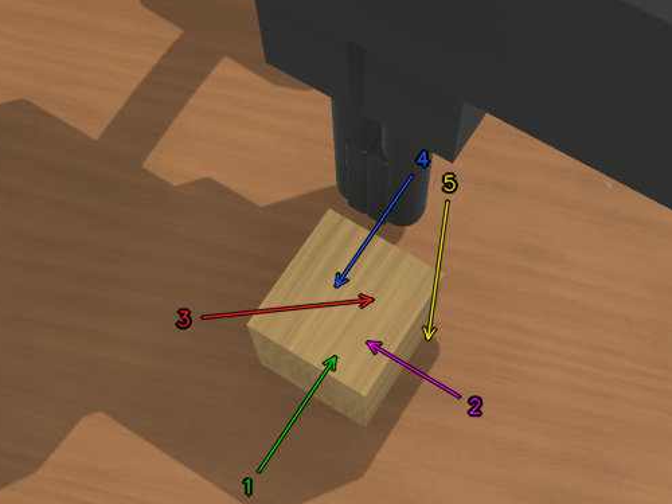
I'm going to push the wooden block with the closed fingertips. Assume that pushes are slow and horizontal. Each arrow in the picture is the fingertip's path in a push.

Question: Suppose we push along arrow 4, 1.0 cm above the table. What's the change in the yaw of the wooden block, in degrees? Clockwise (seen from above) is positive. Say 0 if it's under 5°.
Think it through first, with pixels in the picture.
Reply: The push goes from (412, 175) to (336, 285).
In the picture, it goes mostly down.
The center of mass is at (347, 321). Projected to the push's height, it's at (348, 329).
The push's line passes left of the center of mass.
Pushing down, left of the center of mass, turns it counterclockwise.
Answer: -13
